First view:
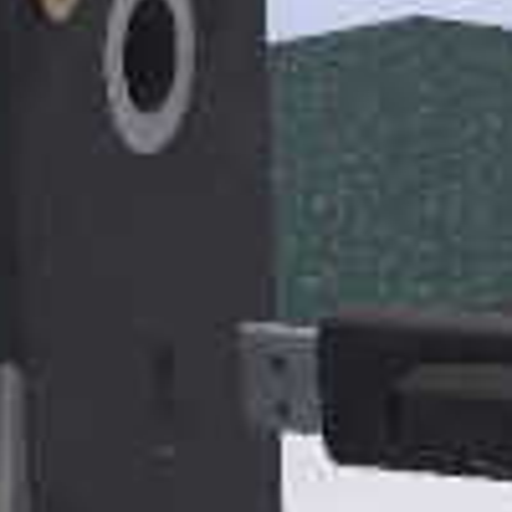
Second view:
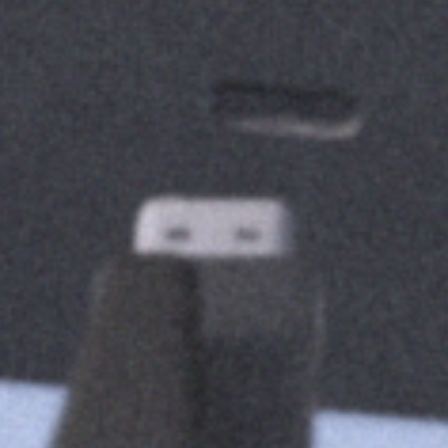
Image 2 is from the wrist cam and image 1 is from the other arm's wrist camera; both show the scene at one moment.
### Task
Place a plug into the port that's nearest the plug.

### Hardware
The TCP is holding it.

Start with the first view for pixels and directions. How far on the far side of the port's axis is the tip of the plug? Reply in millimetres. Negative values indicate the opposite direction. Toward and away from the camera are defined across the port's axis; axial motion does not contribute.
-2.8
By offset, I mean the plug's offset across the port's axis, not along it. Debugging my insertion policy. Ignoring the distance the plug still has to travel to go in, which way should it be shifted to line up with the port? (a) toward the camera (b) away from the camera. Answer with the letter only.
b
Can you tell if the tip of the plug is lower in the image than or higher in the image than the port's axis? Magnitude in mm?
Higher, 2.3 mm
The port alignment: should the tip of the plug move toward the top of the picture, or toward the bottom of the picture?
Down
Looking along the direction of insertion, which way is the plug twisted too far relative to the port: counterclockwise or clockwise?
counterclockwise
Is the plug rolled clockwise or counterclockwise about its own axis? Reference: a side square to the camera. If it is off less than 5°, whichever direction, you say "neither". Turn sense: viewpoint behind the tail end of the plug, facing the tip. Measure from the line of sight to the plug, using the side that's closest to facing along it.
Counterclockwise
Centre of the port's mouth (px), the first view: [165, 399]
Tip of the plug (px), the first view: [246, 376]
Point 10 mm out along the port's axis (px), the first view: [286, 411]
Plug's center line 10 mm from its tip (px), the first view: [372, 387]
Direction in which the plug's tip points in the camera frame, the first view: [-0.91, -0.09, 0.39]
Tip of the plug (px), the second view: [217, 216]
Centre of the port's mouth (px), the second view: [283, 109]
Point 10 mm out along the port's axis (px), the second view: [275, 217]
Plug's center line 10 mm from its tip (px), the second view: [205, 331]
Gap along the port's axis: 7.7 mm
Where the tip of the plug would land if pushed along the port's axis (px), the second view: [225, 133]
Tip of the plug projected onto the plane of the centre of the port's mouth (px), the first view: [152, 367]
